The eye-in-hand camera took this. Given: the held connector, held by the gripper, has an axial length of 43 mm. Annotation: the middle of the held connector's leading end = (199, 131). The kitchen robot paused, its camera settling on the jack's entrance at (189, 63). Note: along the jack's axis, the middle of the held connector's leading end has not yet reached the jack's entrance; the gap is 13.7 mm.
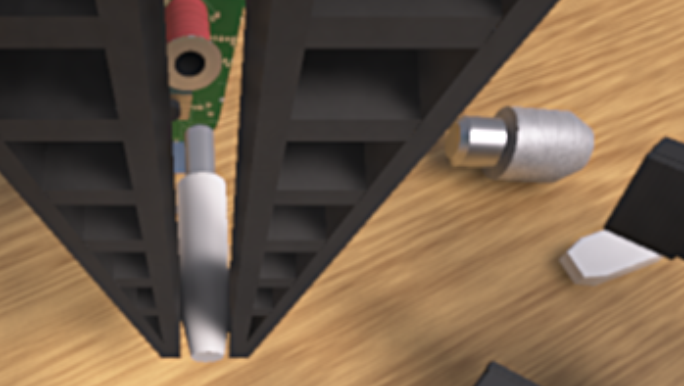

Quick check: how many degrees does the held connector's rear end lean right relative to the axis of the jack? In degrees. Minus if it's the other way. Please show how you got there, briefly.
Tip at (199, 131)
30 mm back along its center line: (204, 286)
If it were straight, that would be at (212, 272)
The difference has a component of 9.3 px left
At about 5.82 px/mm, that's 9.3 / 5.82 = 1.6 mm
Its rear end leans asin(1.6 / 30) = 3° that way, so its tip points right
Final answer: -3

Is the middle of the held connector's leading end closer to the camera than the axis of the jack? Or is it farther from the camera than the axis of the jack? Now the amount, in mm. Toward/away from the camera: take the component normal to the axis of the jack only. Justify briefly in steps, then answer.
Tip at (199, 131), jack at (189, 63)
Gap along the axis ≈ 13.7 mm
Pushed straight in, it lands at (193, 73)
Its miss has a component of 9.7 px farther from the camera
Scale that way ≈ 4.49 px/mm
Offset = 9.7 / 4.49 = 2.2 mm
Final answer: 2.2 mm farther

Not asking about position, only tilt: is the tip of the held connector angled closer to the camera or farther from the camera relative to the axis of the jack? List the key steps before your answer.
Tip at (199, 131)
30 mm back along its center line: (204, 286)
If it were straight, that would be at (212, 272)
The difference has a component of 14.2 px farther from the camera
At about 3.29 px/mm, that's 14.2 / 3.29 = 4.3 mm
Its rear end leans asin(4.3 / 30) = 8° that way, so its tip points closer to the camera
Final answer: Closer

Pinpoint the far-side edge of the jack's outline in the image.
(191, 77)

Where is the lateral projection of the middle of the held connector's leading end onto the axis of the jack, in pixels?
(195, 122)

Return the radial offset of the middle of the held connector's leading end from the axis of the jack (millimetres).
2.2
